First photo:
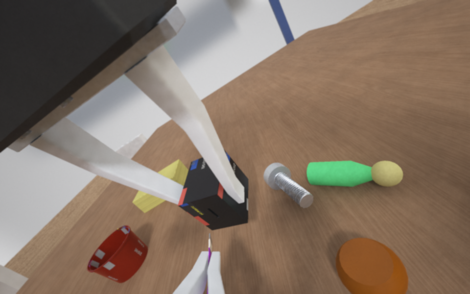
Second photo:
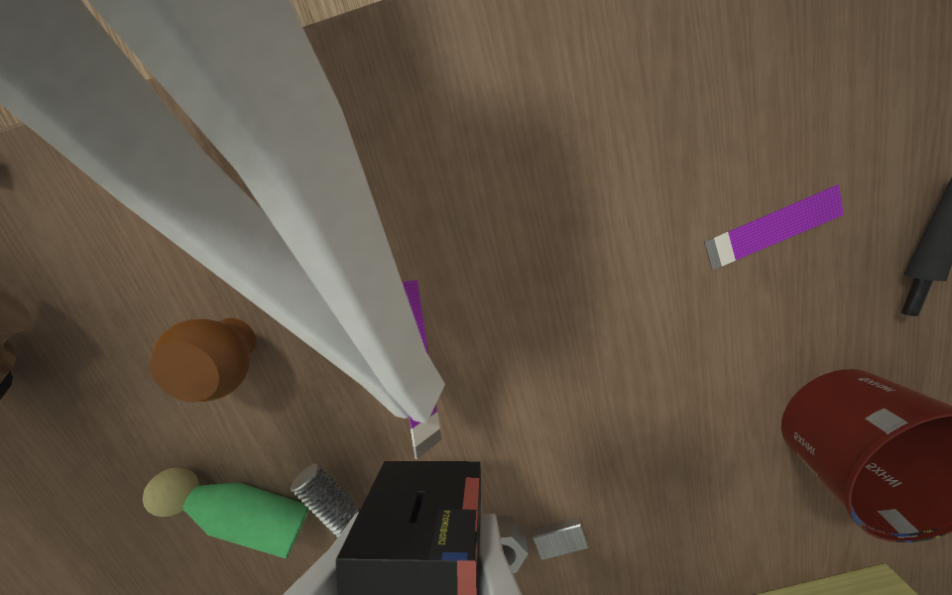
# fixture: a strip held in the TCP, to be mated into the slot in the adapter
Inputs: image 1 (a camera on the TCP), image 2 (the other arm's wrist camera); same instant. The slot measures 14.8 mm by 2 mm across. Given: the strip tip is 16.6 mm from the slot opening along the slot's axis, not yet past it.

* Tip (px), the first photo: (210, 237)
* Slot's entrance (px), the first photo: (213, 213)
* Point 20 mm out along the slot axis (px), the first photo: (209, 238)
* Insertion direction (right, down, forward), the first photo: [0.06, -0.68, 0.74]
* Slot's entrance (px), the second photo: (417, 506)
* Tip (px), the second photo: (429, 448)
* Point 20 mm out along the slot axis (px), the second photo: (414, 447)
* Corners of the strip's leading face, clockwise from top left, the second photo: (415, 459), (440, 439), (441, 439), (417, 459)
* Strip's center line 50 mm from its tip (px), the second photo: (406, 299)
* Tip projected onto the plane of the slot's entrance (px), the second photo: (430, 495)
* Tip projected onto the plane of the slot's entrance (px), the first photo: (213, 217)

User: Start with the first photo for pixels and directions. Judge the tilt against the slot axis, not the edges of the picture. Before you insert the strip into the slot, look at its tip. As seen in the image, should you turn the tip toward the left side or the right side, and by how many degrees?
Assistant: The right side, 7 degrees

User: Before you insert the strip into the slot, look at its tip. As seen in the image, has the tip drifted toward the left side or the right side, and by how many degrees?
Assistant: The left side, 7 degrees

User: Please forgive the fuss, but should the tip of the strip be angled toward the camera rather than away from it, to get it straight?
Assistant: Yes

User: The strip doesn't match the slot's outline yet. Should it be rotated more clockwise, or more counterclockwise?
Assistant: It should be rotated more counterclockwise.

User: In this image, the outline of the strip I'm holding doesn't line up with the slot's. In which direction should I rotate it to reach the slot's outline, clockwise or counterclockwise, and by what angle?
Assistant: Counterclockwise, 28°.

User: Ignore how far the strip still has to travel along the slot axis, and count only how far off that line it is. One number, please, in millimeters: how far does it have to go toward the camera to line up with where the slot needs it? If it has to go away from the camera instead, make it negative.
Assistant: +6.5 mm

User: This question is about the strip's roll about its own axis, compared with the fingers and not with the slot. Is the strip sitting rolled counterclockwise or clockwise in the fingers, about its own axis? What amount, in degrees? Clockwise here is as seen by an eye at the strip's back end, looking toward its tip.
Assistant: 0°

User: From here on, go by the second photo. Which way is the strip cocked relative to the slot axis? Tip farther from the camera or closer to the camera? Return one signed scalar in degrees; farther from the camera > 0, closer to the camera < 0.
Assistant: -4

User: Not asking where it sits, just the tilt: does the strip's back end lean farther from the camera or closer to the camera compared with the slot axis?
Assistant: Farther

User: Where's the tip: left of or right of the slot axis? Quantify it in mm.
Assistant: Right, 4.6 mm
